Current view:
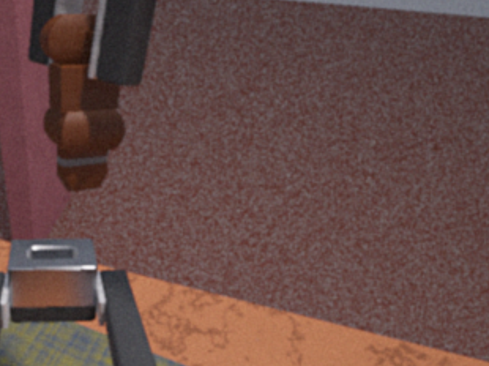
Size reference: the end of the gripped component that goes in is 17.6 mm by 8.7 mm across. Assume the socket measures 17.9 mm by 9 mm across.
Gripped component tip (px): (82, 187)
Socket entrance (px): (52, 252)
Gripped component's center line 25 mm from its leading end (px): (83, 117)
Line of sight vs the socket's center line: 62.0°
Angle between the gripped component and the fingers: 7.7°
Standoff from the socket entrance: 25.6 mm
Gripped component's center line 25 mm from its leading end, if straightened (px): (83, 117)
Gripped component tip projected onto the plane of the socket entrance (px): (81, 251)
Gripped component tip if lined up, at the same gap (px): (51, 188)

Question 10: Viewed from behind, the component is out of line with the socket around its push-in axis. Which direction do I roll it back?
Clockwise

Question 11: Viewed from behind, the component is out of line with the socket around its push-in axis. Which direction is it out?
Counterclockwise

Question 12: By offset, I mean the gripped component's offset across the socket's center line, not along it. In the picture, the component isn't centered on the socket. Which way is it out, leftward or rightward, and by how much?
Rightward, 10.9 mm

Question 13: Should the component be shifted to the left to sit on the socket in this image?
Yes

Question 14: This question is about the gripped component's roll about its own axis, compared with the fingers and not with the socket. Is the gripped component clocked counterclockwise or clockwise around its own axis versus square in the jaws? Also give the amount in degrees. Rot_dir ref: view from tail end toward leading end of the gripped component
25.0° clockwise

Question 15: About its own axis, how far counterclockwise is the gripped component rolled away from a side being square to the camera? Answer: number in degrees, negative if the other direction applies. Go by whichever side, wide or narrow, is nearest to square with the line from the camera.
21.8

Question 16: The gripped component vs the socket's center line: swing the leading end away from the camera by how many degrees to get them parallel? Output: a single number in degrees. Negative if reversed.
0.0
